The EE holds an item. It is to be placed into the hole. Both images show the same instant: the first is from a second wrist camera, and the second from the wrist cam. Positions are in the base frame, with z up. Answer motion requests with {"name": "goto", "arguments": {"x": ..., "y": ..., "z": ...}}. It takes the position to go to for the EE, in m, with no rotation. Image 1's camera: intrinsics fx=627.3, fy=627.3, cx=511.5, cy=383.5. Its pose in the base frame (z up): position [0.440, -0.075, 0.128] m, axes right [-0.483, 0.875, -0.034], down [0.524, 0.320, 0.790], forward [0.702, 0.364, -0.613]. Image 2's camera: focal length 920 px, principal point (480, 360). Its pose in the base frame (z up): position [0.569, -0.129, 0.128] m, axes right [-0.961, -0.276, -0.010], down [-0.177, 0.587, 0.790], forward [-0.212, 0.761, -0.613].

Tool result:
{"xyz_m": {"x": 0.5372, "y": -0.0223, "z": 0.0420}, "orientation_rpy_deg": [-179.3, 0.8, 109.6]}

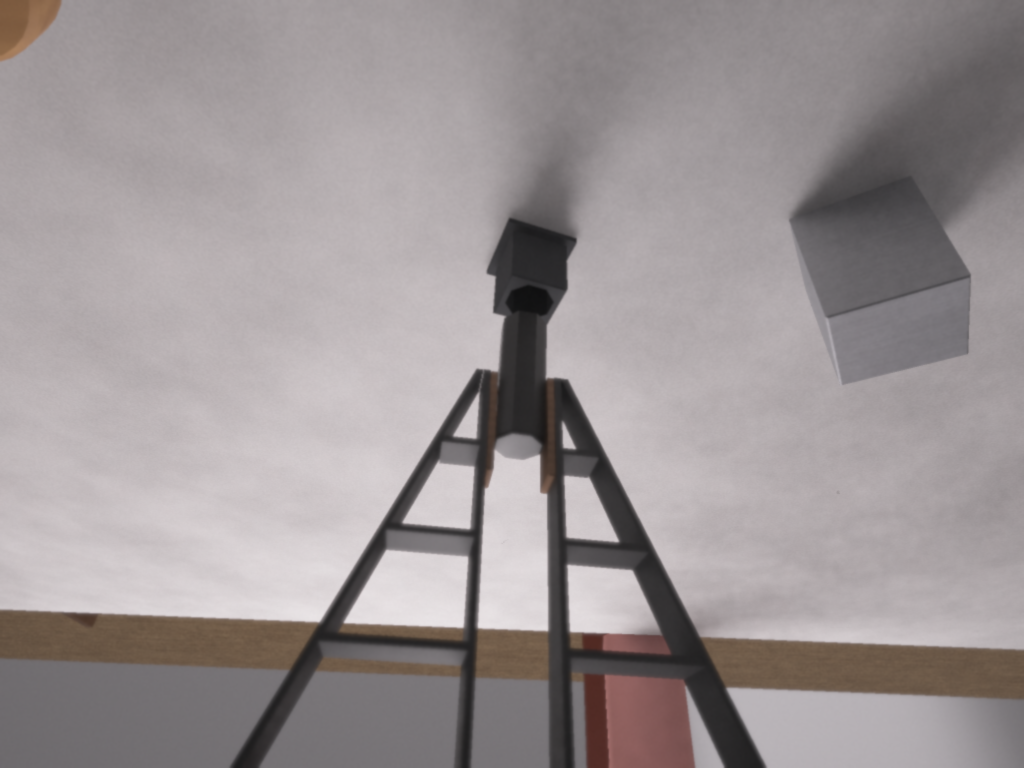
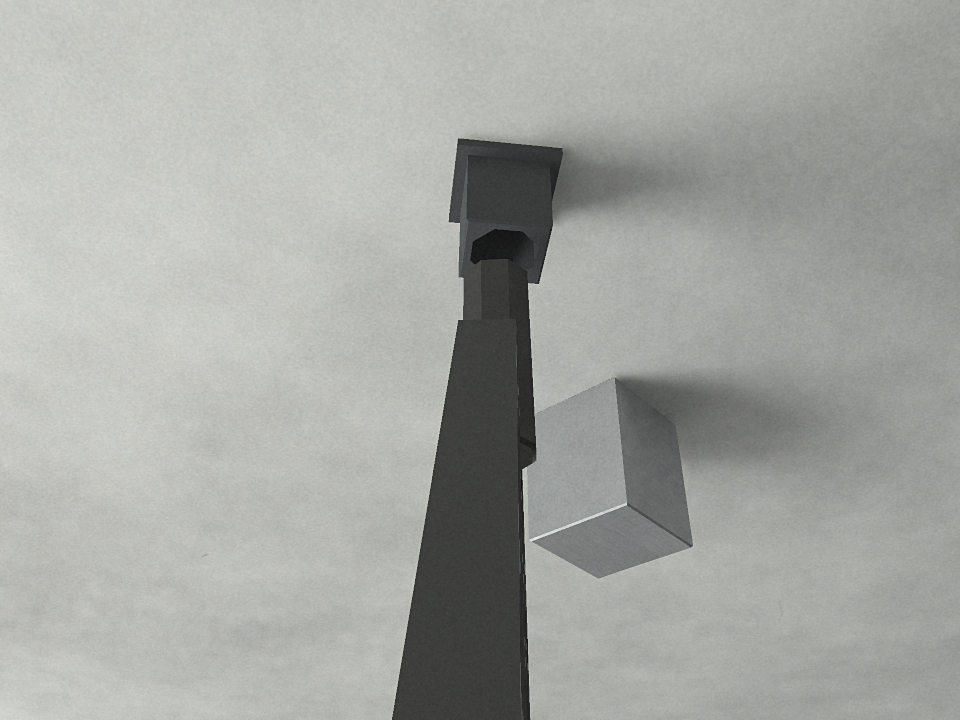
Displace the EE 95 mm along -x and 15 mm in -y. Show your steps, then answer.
Now at {"x": 0.5372, "y": -0.0223, "z": 0.0420}
Move by {"x": -0.0950, "y": -0.0150, "z": 0.0000}
x: 0.5372 - 0.0950 = 0.4422
y: -0.0223 - 0.0150 = -0.0373
z: 0.0420 + 0.0000 = 0.0420
So: {"name": "goto", "arguments": {"x": 0.4422, "y": -0.0373, "z": 0.0420}}

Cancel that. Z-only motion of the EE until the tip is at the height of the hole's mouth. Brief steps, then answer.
Now at {"x": 0.5372, "y": -0.0223, "z": 0.0420}
Move by {"x": 0.0000, "y": 0.0000, "z": -0.0066}
x: 0.5372 + 0.0000 = 0.5372
y: -0.0223 + 0.0000 = -0.0223
z: 0.0420 - 0.0066 = 0.0354
So: {"name": "goto", "arguments": {"x": 0.5372, "y": -0.0223, "z": 0.0354}}
